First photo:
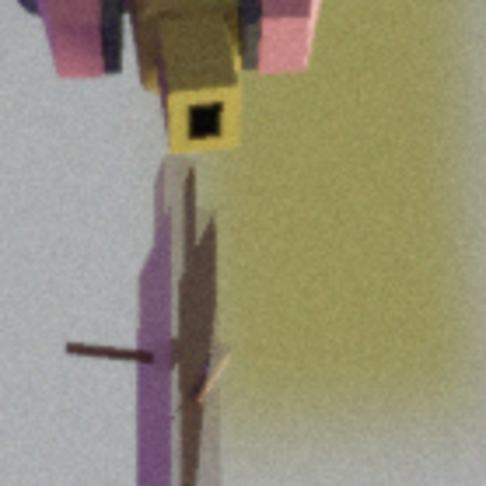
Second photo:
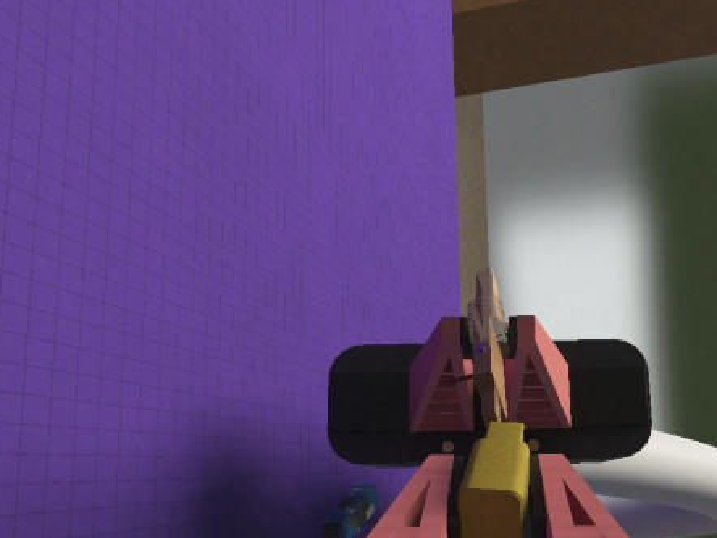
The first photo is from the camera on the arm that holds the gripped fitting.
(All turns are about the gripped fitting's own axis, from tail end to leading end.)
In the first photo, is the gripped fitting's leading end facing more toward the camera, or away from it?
Away
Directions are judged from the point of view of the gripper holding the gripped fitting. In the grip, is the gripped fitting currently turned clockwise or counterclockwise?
Clockwise
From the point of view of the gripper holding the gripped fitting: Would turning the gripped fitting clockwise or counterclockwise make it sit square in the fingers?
Counterclockwise
